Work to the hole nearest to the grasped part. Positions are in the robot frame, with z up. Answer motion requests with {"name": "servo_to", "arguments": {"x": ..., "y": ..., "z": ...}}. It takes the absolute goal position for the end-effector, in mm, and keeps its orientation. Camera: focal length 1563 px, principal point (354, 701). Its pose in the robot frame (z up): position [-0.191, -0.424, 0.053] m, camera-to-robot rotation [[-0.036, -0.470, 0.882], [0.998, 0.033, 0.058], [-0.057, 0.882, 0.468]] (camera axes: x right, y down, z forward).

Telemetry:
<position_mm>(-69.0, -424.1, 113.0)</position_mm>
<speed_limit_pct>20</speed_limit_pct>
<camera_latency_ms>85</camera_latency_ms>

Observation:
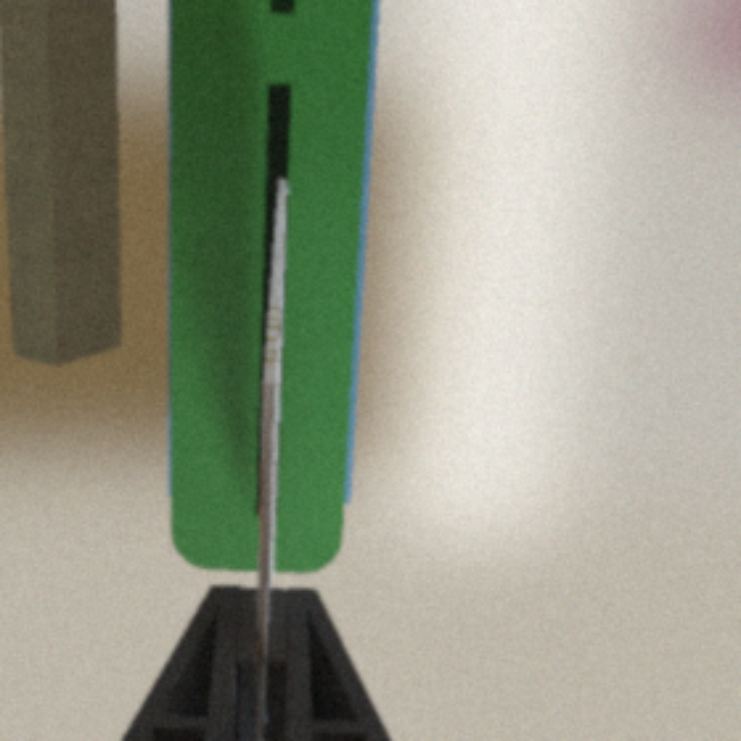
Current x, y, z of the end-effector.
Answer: (-69.0, -424.1, 113.0)

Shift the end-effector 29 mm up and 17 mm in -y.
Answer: {"name": "servo_to", "arguments": {"x": -69.0, "y": -441.1, "z": 142.0}}

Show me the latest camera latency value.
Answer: 85 ms
